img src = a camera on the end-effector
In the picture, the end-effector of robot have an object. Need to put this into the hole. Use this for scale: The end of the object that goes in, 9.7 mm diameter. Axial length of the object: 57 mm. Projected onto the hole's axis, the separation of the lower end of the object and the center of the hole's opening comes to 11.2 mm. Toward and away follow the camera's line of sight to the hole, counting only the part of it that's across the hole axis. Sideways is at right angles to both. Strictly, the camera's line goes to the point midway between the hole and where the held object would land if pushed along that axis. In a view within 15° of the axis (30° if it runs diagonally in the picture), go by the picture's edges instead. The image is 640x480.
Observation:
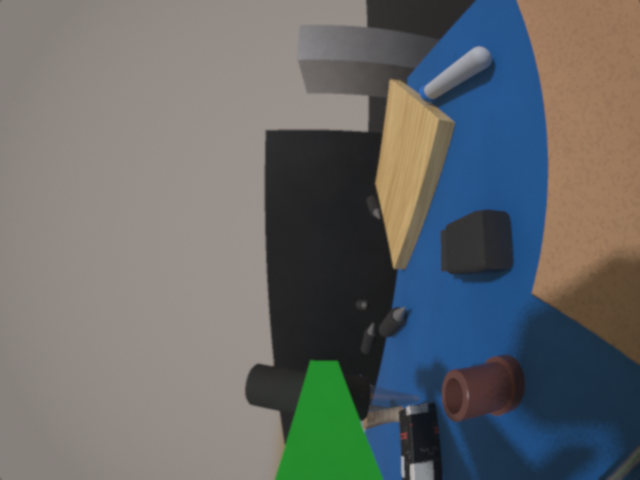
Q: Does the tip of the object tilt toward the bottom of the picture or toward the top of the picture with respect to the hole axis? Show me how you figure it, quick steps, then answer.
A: Tip at (418, 398)
50 mm back along its center line: (271, 387)
If it were straight, that would be at (266, 398)
The difference has a component of 11.3 px toward the top of the picture
At about 2.82 px/mm, that's 11.3 / 2.82 = 4.0 mm
Its tail end leans asin(4.0 / 50) = 5° that way, so its tip points toward the bottom of the picture
Answer: Down
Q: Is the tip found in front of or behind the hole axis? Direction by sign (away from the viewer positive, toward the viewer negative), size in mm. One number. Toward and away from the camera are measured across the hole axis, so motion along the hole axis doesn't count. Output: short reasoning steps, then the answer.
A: Tip at (418, 398), hole at (453, 396)
Gap along the axis ≈ 11.2 mm
Pushed straight in, it lands at (447, 394)
Its miss has a component of 5.3 px away from the viewer
Scale that way ≈ 1.35 px/mm
Offset = 5.3 / 1.35 = 3.9 mm
Answer: 3.9
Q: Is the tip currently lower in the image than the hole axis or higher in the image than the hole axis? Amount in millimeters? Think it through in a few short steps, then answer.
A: Tip at (418, 398), hole at (453, 396)
Gap along the axis ≈ 11.2 mm
Pushed straight in, it lands at (447, 394)
Its miss has a component of 2.8 px toward the top of the picture
Scale that way ≈ 2.75 px/mm
Offset = 2.8 / 2.75 = 1.0 mm
Answer: 1.0 mm higher
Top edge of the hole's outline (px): (451, 378)
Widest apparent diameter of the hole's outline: 36 px
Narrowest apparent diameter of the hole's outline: 18 px
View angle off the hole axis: 61 degrees
